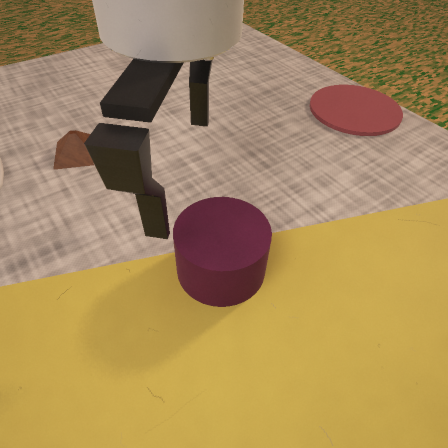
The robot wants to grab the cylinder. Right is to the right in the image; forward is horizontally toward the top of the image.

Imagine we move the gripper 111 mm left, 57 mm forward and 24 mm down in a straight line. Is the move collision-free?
Yes.
